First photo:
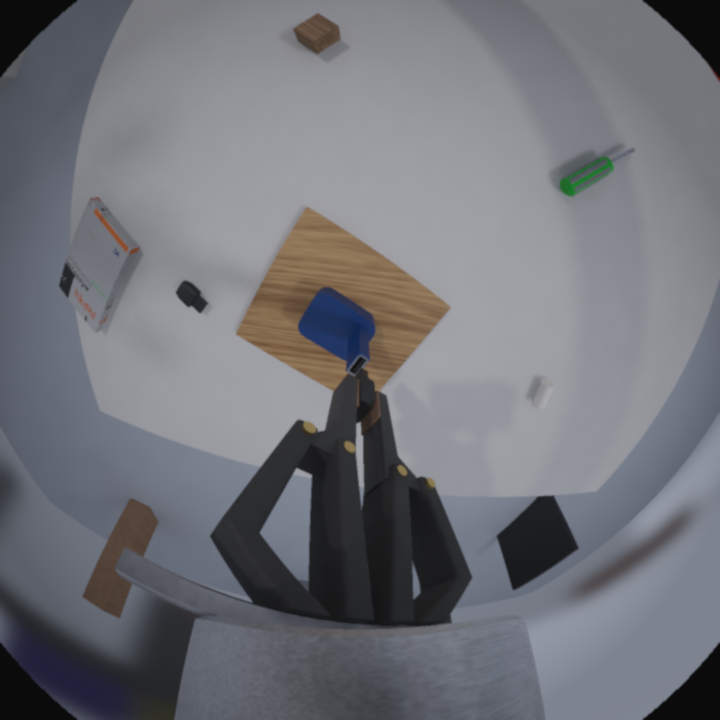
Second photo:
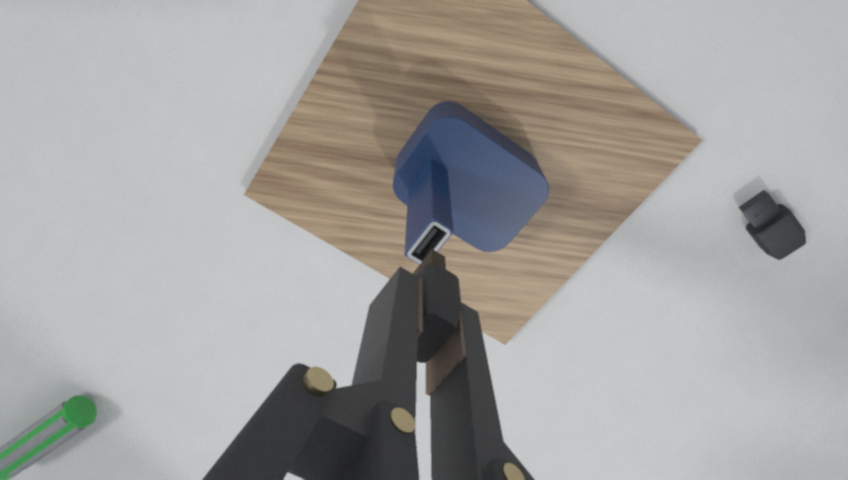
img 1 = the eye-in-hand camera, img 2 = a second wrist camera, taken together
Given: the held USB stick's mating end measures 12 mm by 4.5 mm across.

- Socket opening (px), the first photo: [357, 365]
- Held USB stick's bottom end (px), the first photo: [358, 376]
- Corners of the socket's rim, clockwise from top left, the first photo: [360, 355], [366, 360], [355, 374], [348, 370]
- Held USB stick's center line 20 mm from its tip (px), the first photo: [358, 398]
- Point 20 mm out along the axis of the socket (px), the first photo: [357, 383]
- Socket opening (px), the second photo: [428, 243]
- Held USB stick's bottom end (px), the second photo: [426, 267]
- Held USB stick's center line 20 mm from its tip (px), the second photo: [426, 310]
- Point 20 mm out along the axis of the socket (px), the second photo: [429, 280]
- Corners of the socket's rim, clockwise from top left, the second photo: [434, 224], [447, 232], [423, 262], [410, 254]
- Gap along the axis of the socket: 13.2 mm
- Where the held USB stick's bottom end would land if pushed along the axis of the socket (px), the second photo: [426, 244]
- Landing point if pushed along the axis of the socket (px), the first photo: [358, 365]
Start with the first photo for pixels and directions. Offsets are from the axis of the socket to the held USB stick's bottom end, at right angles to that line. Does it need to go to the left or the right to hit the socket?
left
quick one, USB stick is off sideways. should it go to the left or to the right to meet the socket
to the left
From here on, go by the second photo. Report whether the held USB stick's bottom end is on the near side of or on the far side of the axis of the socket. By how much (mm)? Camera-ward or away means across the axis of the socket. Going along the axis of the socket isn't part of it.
0.2 mm to the far side
